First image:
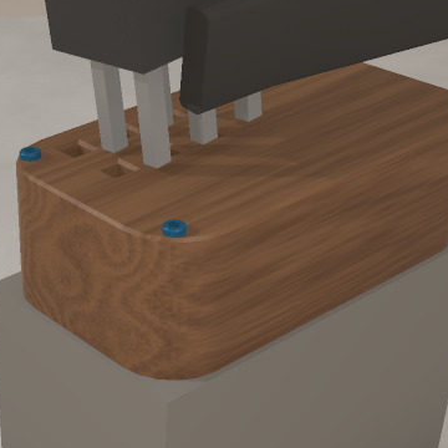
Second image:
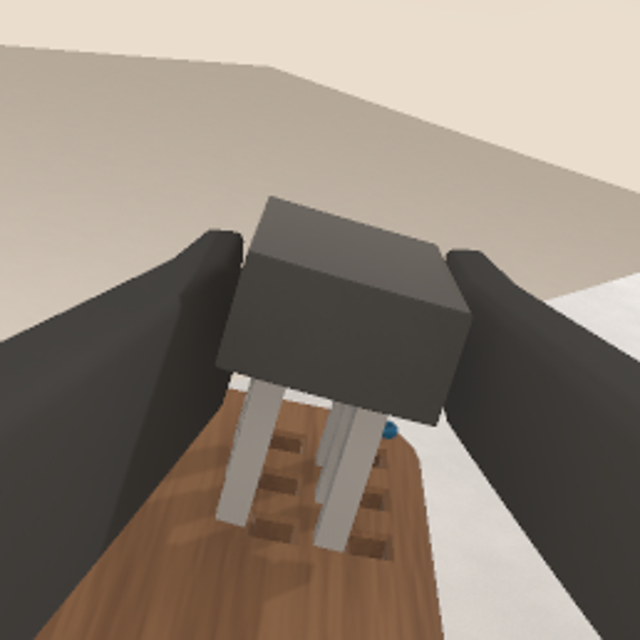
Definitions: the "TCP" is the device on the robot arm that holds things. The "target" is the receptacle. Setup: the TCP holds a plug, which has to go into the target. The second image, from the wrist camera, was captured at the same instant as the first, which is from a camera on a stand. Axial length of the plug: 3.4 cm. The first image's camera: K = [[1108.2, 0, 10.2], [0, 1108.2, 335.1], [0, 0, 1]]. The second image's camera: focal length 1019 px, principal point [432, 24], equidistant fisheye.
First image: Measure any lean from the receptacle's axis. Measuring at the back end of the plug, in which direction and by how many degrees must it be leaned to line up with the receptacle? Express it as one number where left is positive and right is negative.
-7°
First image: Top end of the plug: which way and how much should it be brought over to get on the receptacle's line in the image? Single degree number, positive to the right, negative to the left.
7°
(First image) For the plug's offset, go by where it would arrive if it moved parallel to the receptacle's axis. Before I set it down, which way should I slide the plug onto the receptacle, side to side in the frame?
Left
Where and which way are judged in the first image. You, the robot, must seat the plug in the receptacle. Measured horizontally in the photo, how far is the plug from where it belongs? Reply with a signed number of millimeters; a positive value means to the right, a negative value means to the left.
+7.5 mm
